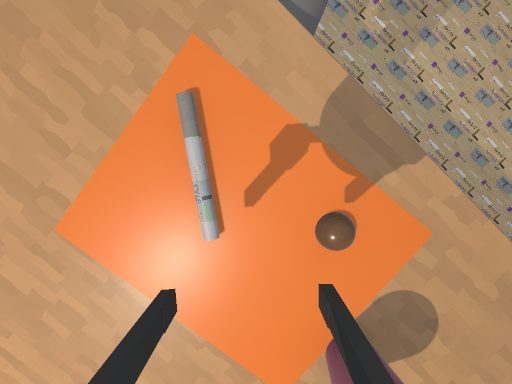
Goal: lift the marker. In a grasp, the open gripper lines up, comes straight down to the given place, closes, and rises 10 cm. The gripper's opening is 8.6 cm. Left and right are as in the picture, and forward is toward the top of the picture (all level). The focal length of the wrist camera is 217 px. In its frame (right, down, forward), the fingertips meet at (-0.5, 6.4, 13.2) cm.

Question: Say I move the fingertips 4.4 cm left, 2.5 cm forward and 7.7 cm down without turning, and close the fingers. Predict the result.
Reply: The fingers miss it, and close on air.
